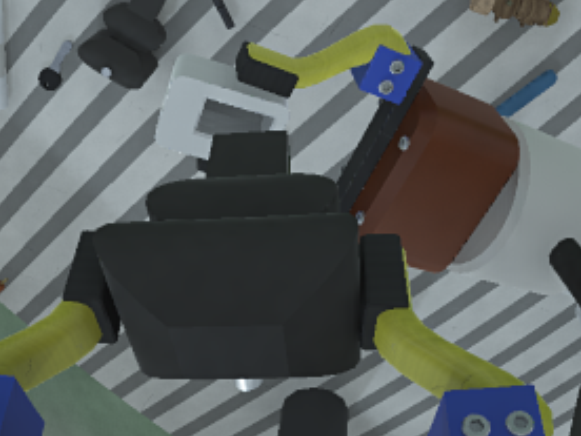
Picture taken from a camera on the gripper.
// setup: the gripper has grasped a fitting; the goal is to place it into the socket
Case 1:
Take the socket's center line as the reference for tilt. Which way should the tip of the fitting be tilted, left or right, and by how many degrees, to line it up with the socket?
Left, 5 degrees
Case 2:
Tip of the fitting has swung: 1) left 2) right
2
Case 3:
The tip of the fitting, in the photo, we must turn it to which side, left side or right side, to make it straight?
left
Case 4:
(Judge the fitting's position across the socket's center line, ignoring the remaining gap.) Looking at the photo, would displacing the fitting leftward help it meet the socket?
Yes
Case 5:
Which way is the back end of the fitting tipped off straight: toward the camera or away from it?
The back end is tipped away from the camera.
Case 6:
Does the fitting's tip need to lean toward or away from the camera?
It needs to lean away from the camera.
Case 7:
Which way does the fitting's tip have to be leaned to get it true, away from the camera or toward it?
Away
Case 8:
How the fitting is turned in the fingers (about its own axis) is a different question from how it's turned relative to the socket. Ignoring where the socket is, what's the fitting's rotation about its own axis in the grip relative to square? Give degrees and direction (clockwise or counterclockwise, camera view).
4° counterclockwise
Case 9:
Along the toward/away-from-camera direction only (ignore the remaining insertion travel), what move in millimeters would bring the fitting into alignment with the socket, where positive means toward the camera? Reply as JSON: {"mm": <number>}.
{"mm": -11.1}
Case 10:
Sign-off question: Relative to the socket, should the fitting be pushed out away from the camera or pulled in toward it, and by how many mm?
Out away from the camera, 11.1 mm
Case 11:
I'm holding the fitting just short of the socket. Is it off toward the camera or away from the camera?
It's off toward the camera.
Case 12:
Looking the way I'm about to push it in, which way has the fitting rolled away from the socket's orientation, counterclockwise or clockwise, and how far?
Counterclockwise, 25°.
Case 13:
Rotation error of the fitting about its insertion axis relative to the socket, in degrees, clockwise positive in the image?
-25
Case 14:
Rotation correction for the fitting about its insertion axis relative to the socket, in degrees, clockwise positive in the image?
+25
